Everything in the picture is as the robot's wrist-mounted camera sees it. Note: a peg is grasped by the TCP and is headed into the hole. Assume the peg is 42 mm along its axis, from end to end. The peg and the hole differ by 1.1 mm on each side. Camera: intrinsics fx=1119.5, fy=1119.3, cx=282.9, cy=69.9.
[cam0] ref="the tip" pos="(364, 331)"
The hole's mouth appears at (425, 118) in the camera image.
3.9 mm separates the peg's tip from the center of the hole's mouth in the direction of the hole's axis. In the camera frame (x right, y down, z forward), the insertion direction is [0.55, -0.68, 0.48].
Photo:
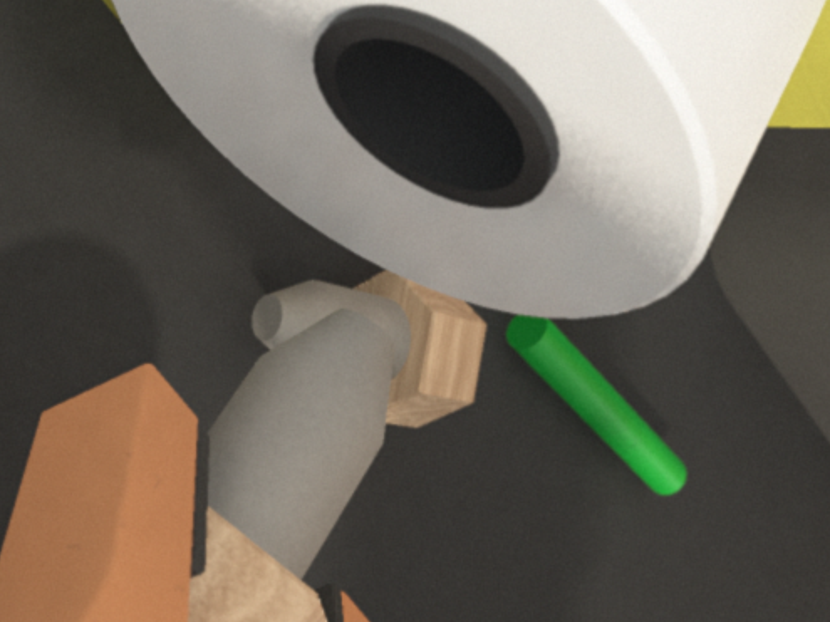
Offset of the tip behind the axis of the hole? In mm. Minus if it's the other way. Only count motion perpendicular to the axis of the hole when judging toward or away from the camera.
+40
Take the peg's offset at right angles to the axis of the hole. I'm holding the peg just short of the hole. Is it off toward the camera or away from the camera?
It's off away from the camera.
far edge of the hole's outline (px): (400, 162)
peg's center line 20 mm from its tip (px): (265, 484)
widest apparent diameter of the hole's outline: 215 px
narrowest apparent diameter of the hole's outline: 111 px
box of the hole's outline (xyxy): [335, 38, 523, 191]
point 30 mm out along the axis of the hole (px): (222, 412)
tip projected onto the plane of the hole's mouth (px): (382, 303)
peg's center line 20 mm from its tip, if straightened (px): (265, 484)
